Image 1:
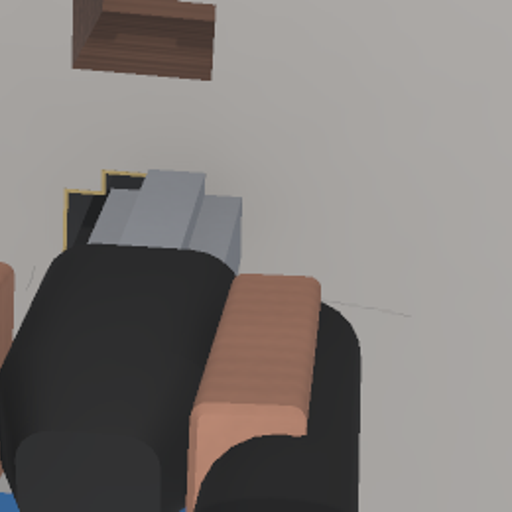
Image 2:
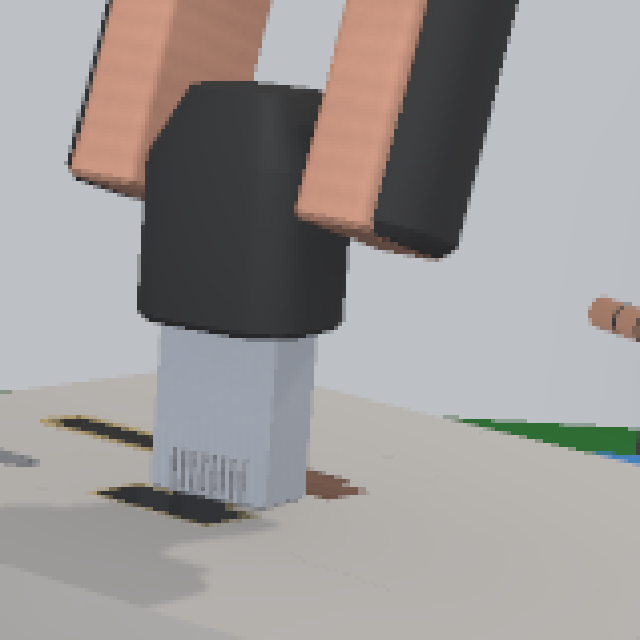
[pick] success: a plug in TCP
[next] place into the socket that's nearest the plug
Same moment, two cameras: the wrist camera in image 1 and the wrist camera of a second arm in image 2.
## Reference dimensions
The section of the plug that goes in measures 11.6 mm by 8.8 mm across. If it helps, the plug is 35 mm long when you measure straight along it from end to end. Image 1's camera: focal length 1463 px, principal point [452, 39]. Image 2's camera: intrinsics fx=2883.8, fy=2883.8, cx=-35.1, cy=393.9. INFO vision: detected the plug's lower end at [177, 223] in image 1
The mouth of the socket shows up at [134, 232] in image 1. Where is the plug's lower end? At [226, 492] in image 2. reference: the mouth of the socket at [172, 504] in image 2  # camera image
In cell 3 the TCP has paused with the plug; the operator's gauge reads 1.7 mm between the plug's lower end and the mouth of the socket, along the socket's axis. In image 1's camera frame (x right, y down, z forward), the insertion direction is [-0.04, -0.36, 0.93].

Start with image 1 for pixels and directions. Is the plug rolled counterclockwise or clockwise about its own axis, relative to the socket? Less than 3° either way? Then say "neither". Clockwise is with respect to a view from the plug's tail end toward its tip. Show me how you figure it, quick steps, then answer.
Across its tip, its midline runs from [112, 219] to [241, 227]
Matched to the socket, that would run from [112, 217] to [241, 230]
So it's rolled about 2° counterclockwise
Final answer: neither
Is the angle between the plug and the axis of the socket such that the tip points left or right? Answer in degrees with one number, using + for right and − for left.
2
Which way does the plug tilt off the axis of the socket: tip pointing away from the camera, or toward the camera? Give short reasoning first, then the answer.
Tip at [177, 223]
30 mm back along its center line: [104, 436]
If it were straight, that would be at [120, 423]
The difference has a component of 17.4 px away from the camera
At about 11.81 px/mm, that's 17.4 / 11.81 = 1.5 mm
Its tail end leans asin(1.5 / 30) = 3° that way, so its tip points toward the camera
Final answer: toward
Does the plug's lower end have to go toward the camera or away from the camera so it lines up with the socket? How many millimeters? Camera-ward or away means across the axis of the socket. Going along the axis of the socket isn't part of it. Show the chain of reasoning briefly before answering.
Image 1: tip at [177, 223], socket at [134, 232]
Image 2: tip at [226, 492], socket at [172, 504]
Let g be the gap along the axis, d the offset away from image 1's camera, and s the offset to the right in image 1
s ≈ 3.4 mm
In image 1 it looks -1.9 mm out along the axis: 0.5 g + 0.87 d - 0.02 s = -1.9
In image 2 it looks 1.6 mm out along the axis: 0.97 g - 0.15 d - 0.16 s = 1.6
Solving: g = 1.7 mm, d = -3.1 mm
Final answer: away, 3.1 mm
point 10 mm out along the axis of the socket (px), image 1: [115, 289]
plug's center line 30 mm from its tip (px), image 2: [251, 147]
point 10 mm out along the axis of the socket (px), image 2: [185, 392]
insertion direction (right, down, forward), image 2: [-0.11, 0.98, 0.19]
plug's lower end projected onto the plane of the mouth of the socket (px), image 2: [224, 512]
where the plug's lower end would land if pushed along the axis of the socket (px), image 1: [179, 214]
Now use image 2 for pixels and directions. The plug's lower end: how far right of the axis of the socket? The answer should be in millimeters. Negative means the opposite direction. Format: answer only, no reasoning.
4.6
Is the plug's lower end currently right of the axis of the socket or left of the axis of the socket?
right
